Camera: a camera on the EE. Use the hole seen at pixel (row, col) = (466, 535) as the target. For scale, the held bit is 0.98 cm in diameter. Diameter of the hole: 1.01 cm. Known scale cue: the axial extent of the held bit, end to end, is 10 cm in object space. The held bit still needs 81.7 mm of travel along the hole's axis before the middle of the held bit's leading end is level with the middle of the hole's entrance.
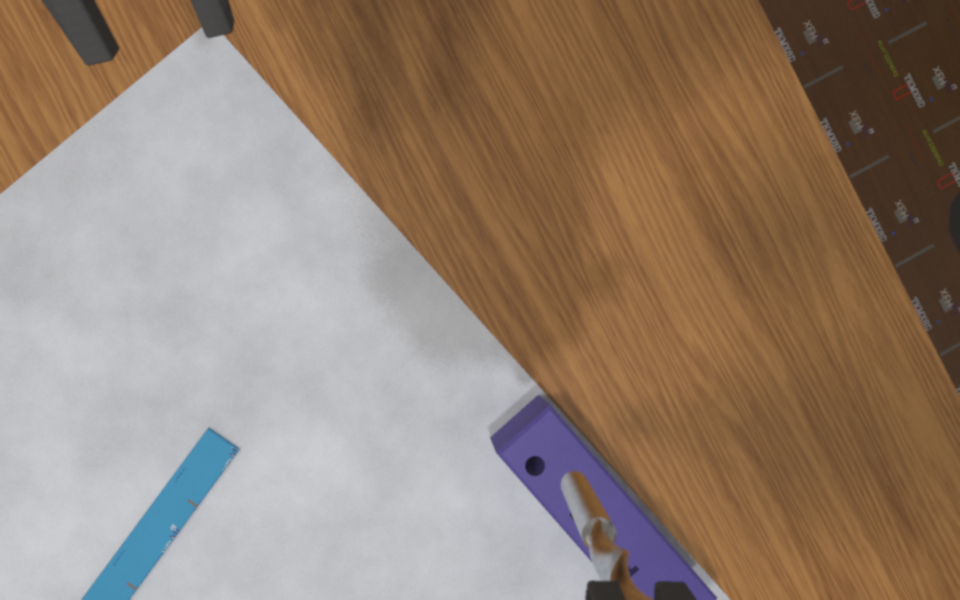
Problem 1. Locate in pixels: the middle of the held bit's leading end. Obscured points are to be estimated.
(574, 483)
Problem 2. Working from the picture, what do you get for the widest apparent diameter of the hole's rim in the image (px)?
21
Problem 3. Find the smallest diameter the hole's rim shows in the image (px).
20
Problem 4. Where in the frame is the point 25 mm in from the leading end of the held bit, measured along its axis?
(586, 509)
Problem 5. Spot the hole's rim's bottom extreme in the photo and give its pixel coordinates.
(535, 476)
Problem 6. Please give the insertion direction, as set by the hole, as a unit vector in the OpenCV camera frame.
[-0.07, 0.01, 1.00]
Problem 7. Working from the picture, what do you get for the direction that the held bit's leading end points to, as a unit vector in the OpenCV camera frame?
[0.00, -0.01, 1.00]
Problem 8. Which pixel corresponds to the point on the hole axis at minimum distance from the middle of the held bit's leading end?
(572, 527)
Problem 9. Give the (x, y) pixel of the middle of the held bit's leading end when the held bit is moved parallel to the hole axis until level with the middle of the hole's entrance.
(535, 434)
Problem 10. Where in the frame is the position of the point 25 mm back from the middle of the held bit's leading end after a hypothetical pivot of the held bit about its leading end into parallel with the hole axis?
(592, 507)
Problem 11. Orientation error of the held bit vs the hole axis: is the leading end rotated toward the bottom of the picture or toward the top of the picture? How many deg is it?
1 degree up
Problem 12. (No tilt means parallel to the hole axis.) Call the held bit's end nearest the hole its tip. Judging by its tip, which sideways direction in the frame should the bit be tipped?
Left
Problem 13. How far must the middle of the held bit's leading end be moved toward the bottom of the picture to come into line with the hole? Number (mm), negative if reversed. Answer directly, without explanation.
15.5
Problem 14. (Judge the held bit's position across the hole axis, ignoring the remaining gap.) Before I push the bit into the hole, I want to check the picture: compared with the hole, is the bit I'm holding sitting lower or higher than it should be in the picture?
higher
